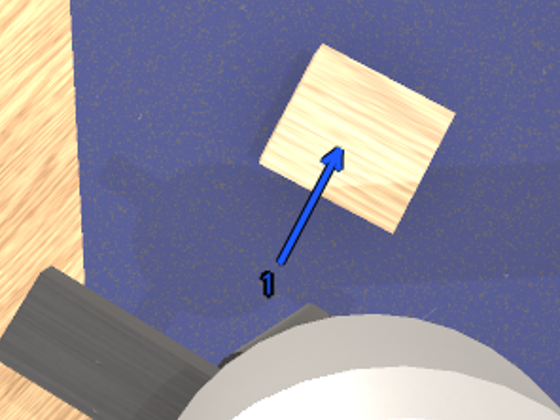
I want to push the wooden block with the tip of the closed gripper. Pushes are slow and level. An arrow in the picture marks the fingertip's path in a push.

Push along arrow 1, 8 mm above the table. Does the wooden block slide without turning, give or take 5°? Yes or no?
Yes
